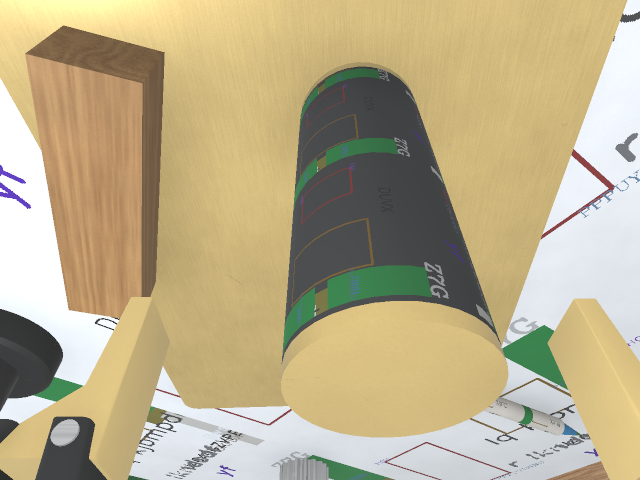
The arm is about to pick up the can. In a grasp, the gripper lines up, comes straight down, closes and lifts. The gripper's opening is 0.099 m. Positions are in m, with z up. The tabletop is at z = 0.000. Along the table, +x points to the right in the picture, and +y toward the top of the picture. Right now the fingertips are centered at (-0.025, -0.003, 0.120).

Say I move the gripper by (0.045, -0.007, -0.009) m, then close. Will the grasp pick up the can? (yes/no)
no

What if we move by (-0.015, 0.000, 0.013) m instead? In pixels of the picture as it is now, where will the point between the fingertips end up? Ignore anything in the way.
(299, 366)

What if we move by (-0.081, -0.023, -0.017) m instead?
(92, 320)
